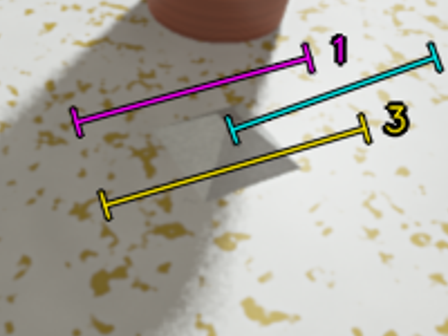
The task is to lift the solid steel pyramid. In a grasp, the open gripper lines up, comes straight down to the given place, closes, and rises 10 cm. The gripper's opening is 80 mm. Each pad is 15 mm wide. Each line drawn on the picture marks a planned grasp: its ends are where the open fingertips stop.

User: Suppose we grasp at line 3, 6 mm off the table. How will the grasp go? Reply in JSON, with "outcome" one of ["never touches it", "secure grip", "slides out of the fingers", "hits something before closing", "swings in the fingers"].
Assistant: {"outcome": "slides out of the fingers"}
